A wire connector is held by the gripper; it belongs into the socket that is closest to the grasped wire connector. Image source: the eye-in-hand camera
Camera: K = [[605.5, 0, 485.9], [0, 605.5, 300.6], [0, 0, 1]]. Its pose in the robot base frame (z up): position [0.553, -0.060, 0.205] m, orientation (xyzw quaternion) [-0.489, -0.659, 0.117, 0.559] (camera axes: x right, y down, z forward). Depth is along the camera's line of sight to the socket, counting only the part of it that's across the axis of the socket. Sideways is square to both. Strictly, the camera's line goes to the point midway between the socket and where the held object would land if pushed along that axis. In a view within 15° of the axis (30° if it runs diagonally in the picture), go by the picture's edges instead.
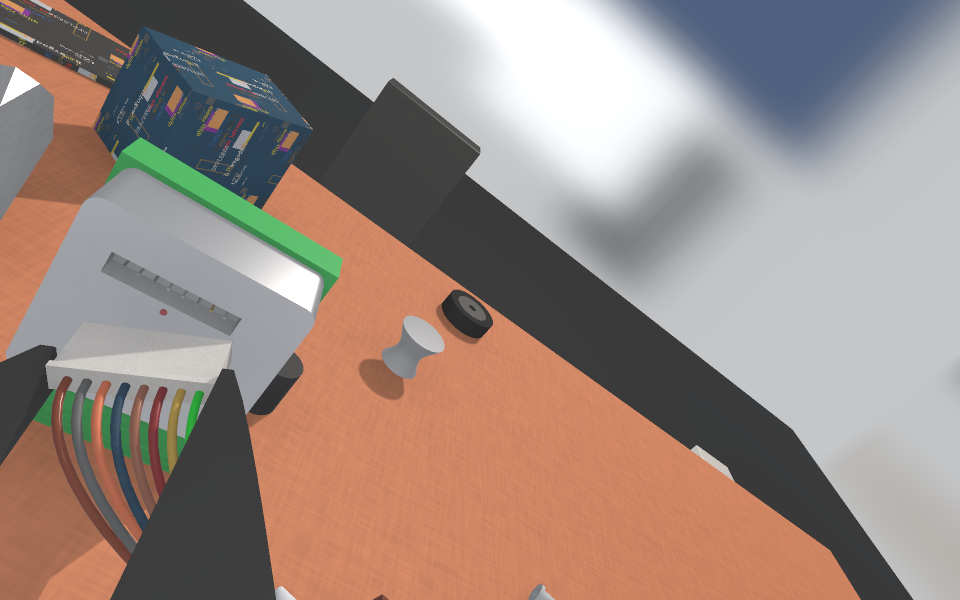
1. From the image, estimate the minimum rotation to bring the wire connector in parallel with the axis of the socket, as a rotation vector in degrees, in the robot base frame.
[0, -1, -2]

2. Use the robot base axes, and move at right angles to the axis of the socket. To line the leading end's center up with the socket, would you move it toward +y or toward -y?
-y

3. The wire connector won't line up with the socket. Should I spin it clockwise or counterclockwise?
Spin it 24° clockwise.

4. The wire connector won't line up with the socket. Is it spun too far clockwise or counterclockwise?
It's spun 24° too far counterclockwise.

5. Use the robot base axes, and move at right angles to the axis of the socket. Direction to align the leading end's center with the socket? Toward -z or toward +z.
+z

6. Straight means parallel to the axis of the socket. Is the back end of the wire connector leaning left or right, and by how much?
Right, 2°

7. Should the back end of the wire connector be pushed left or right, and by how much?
Left, 2°

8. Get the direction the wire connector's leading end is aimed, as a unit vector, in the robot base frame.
[-1.00, -0.03, 0.01]

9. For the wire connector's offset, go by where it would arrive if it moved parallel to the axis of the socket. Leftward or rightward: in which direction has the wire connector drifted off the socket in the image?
Rightward

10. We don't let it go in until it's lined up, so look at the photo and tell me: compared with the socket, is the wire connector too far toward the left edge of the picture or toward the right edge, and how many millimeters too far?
Toward the right edge, 3.4 mm

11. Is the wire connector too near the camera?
No

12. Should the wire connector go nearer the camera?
Yes
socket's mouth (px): (173, 295)
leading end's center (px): (160, 341)
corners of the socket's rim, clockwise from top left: (111, 251), (241, 318), (229, 336), (100, 271)
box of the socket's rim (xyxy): [100, 251, 241, 336]
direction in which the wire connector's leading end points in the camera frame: [-0.12, -0.54, 0.84]
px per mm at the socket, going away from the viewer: 3.0
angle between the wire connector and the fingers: 2 degrees
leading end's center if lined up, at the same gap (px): (158, 319)
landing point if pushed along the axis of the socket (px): (175, 316)
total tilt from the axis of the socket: 2 degrees
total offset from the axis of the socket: 7.0 mm
